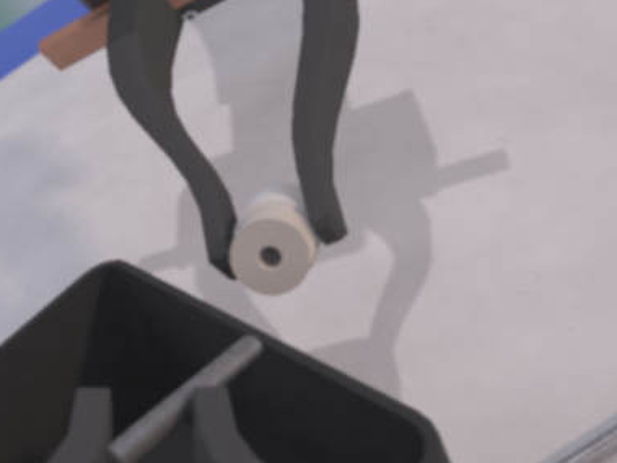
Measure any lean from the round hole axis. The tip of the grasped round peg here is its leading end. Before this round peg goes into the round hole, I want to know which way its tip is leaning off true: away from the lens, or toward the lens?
Toward the lens
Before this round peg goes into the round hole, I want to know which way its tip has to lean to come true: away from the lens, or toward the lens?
Away from the lens
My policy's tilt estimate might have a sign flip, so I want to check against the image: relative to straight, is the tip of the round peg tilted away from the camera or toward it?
The tip is tilted toward the camera.
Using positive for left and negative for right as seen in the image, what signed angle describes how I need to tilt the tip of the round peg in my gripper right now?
16°
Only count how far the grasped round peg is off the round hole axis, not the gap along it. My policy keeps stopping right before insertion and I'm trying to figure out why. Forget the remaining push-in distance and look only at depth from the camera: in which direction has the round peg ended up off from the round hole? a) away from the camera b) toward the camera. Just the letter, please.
a
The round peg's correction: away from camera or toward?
Toward the camera.
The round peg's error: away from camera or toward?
Away from the camera.
